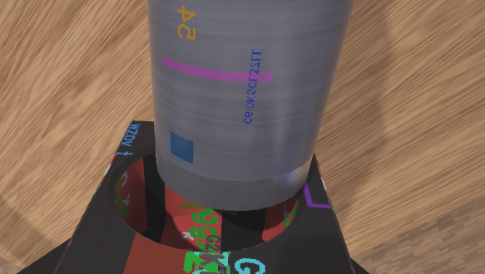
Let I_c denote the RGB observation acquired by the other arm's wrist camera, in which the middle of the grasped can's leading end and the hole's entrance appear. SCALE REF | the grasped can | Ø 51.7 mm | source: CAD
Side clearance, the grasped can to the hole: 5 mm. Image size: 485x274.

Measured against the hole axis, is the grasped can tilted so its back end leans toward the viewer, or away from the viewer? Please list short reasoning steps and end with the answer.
Leading end at (230, 165)
50 mm back along its center line: (245, 11)
If it were straight, that would be at (245, 8)
The difference has a component of 2.9 px toward the viewer
At about 0.71 px/mm, that's 2.9 / 0.71 = 4.1 mm
Its back end leans asin(4.1 / 50) = 5° that way, so its leading end points away from the viewer
Answer: toward

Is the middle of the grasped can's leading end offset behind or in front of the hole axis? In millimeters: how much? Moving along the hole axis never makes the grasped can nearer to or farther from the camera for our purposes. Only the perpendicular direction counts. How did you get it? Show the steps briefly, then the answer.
Leading end at (230, 165), hole at (204, 183)
Gap along the axis ≈ 2.1 mm
Pushed straight in, it lands at (229, 170)
Its miss has a component of 15.1 px away from the viewer
Scale that way ≈ 1.57 px/mm
Offset = 15.1 / 1.57 = 9.6 mm
Answer: behind, 9.6 mm
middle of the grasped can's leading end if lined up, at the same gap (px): (205, 178)
